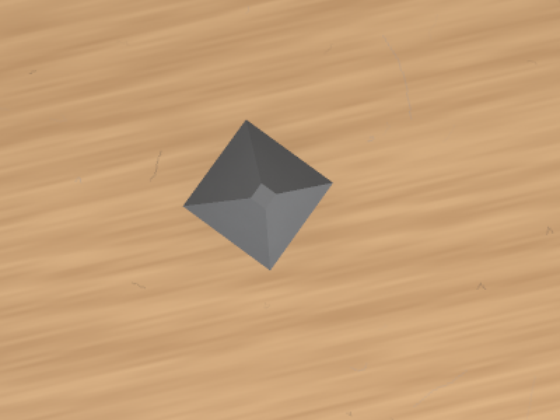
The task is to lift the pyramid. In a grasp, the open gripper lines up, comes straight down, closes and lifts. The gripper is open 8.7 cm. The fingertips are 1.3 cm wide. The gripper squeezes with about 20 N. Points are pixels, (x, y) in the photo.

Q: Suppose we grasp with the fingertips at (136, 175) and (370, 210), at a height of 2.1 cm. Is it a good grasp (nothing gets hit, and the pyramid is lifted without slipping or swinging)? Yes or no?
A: No
